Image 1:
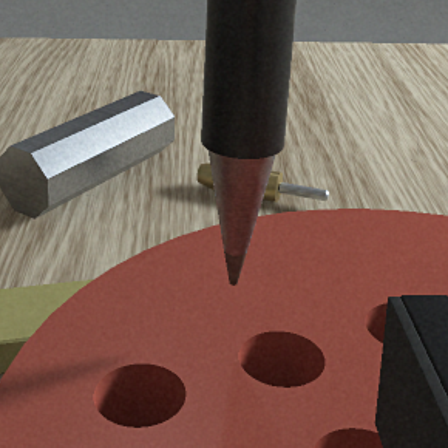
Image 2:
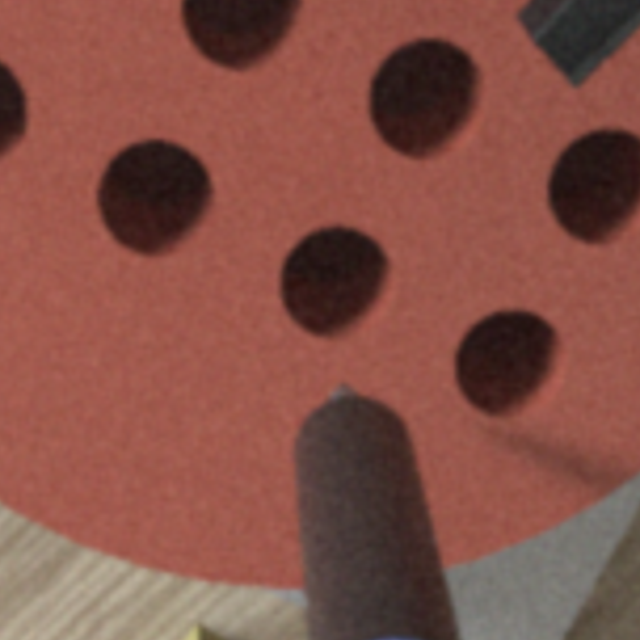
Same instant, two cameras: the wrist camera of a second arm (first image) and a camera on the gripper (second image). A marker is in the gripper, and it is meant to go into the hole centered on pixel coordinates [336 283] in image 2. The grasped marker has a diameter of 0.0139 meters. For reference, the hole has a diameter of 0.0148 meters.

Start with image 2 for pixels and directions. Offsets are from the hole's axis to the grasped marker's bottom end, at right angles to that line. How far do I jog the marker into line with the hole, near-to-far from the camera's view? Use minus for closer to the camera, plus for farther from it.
-10.8 mm

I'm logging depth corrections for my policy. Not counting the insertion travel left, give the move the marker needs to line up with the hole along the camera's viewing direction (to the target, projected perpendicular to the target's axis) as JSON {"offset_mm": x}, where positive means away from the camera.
{"offset_mm": -10.8}

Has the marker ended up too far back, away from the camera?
Yes
